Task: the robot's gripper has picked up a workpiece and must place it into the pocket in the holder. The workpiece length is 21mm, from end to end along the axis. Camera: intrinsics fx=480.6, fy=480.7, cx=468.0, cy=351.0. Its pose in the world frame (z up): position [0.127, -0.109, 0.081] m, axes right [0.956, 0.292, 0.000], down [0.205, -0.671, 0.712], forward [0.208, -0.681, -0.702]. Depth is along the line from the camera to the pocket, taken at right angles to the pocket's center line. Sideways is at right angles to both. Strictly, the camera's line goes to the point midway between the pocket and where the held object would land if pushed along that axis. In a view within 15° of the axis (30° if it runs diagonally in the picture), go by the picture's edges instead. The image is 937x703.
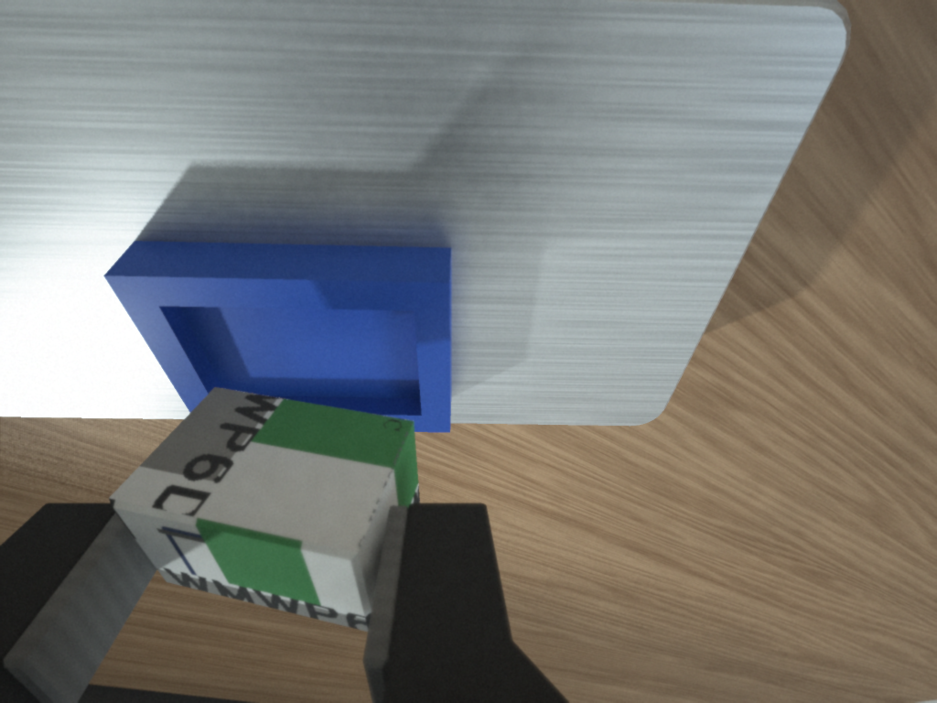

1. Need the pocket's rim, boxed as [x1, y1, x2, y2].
[158, 306, 421, 415]

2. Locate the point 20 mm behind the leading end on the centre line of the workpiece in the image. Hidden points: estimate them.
(248, 568)

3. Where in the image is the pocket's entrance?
(305, 367)

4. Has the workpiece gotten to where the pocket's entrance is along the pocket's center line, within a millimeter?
no

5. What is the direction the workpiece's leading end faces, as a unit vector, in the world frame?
[0.24, -0.07, -0.97]

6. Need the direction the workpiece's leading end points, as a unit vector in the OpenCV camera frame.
[0.21, -0.59, 0.78]

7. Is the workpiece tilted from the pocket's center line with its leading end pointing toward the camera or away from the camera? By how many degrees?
away, 3°

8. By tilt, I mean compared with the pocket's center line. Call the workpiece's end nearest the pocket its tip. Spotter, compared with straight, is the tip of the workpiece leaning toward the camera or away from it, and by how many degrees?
Away from the camera, 3°

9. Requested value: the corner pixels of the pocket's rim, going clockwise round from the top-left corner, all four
(158, 306), (413, 310), (421, 415), (218, 412)

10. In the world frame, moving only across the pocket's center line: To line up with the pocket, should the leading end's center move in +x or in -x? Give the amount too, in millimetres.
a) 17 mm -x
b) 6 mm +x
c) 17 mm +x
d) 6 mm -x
d

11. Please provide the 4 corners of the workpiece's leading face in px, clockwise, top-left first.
(222, 388), (411, 420), (417, 495), (252, 463)

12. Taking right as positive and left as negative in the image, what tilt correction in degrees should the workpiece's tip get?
-14°

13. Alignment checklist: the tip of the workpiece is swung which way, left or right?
right

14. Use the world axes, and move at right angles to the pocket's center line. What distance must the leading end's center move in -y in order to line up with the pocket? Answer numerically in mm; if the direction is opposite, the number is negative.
-1

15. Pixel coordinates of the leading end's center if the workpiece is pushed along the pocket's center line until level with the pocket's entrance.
(339, 379)

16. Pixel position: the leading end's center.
(323, 444)

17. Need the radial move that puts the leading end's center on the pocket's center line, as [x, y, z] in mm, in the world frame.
[-5.8, 1.4, 0.0]

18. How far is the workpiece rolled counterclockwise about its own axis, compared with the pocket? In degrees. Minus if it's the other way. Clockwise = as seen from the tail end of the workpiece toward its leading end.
1

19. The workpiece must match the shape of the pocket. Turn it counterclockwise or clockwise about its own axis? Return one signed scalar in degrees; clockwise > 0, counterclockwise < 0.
1

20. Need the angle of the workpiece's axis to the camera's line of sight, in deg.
56°

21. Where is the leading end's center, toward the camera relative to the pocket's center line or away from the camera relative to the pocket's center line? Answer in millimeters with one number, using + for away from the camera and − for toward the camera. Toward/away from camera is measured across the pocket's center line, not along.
1

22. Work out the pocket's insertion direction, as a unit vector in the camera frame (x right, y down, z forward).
[0.00, -0.71, 0.70]

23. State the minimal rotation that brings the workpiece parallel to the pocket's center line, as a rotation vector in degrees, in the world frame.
[4, 14, 0]
